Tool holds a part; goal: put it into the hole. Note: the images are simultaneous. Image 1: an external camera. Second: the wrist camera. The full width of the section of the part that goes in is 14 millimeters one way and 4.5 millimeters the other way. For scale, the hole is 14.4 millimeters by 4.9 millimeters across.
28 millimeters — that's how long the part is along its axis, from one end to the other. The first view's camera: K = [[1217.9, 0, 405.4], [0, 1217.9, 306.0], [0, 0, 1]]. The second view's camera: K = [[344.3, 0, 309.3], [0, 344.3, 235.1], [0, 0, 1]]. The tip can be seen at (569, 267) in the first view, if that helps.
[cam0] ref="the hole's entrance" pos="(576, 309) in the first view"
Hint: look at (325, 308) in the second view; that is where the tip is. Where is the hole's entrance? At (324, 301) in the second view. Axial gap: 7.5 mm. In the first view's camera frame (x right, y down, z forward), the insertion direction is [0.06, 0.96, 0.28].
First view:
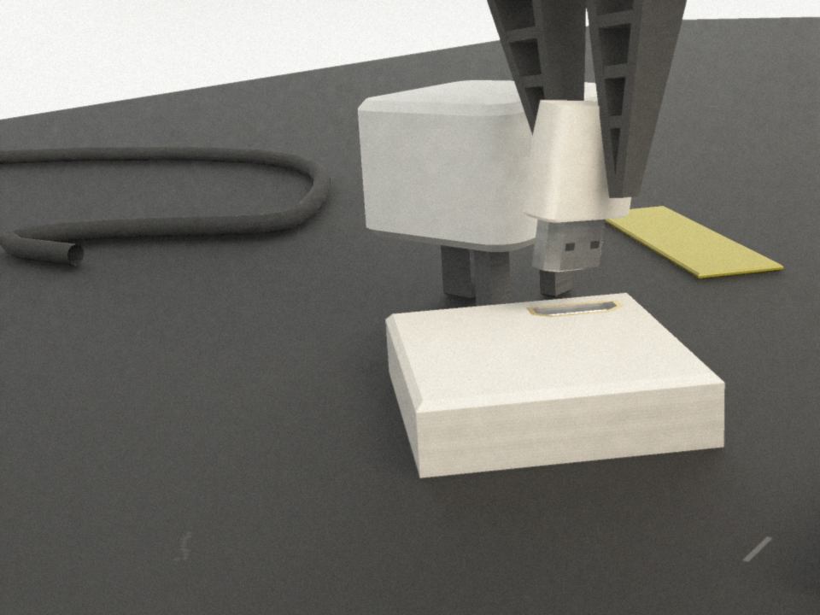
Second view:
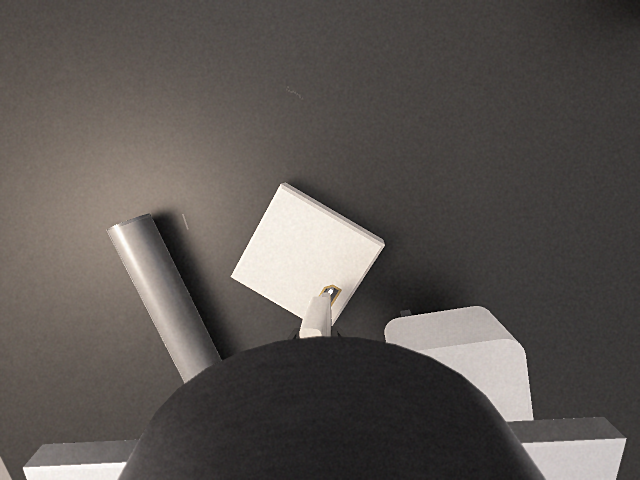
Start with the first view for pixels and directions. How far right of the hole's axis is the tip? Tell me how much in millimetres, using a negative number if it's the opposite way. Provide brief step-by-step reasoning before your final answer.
Tip at (569, 267), hole at (576, 309)
Gap along the axis ≈ 7.5 mm
Pushed straight in, it lands at (570, 308)
Its miss has a component of 5.3 px left
Scale that way ≈ 5.8 px/mm
Offset = 5.3 / 5.8 = 0.9 mm
Answer: -0.9
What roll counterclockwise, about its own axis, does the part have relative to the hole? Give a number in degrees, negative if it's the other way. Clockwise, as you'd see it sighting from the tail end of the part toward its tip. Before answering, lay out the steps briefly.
Across its tip, its midline runs from (560, 263) to (579, 270)
Matched to the hole, that would run from (566, 263) to (572, 270)
So it's rolled about 32° counterclockwise
Answer: +32
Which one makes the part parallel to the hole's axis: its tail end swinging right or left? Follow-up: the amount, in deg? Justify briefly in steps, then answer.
Tip at (569, 267)
20 mm back along its center line: (585, 151)
If it were straight, that would be at (566, 151)
The difference has a component of 18.4 px right
At about 6.01 px/mm, that's 18.4 / 6.01 = 3.1 mm
Its tail end leans asin(3.1 / 20) = 9° that way, so its tip points left
Answer: Left, 9 degrees
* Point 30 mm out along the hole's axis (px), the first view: (571, 137)
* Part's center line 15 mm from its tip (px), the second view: (319, 330)
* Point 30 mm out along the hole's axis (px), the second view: (318, 337)
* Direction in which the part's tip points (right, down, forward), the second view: [0.19, -0.33, 0.92]
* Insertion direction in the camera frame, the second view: [0.11, -0.20, 0.97]
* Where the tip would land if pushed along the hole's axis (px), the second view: (326, 300)
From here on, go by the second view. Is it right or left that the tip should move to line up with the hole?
Left
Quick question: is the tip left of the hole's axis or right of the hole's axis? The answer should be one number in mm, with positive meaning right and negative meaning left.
+0.7
